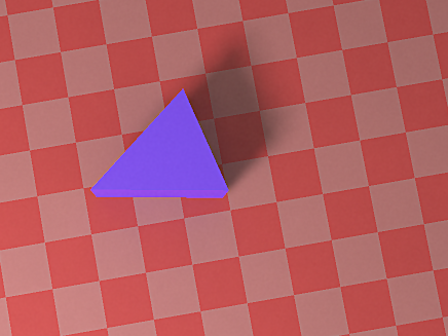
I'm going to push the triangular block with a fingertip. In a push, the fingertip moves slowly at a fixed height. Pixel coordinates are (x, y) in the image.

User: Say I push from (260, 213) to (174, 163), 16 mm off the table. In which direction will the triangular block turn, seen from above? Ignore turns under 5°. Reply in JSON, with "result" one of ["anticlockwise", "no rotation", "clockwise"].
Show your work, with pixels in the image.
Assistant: In the image, it goes mostly left.
The center of mass is at (167, 161).
The push's line passes through the center of mass.
Pushing left, through the center of mass, slides it with almost no turn.
Answer: {"result": "no rotation"}
